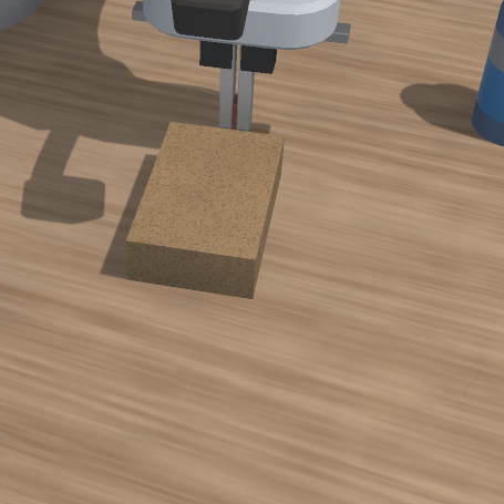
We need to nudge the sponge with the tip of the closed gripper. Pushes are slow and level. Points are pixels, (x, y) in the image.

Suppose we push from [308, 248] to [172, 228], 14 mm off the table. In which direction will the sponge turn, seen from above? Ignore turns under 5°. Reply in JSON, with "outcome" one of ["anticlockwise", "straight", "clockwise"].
{"outcome": "clockwise"}
